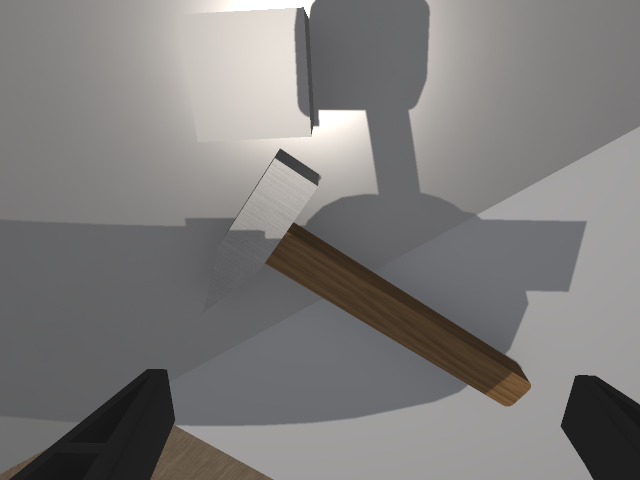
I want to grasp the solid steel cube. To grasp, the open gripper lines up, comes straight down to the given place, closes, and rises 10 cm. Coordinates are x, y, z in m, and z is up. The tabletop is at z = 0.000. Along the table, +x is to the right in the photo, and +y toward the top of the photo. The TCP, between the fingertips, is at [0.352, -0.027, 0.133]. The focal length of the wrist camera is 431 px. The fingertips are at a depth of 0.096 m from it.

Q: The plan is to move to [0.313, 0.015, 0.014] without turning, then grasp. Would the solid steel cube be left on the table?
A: No

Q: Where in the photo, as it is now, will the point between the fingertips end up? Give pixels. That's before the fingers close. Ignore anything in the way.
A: [262, 128]
